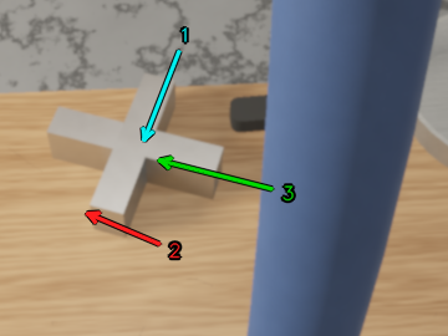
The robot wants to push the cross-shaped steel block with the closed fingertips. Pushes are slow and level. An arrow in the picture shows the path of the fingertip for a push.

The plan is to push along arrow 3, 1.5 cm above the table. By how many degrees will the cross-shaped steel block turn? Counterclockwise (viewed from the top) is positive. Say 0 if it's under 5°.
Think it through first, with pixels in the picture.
The push goes from (271, 188) to (160, 160).
In the picture, it goes mostly left.
The center of mass is at (135, 152).
The push's line passes through the center of mass.
Pushing left, through the center of mass, slides it with almost no turn.
Answer: 0
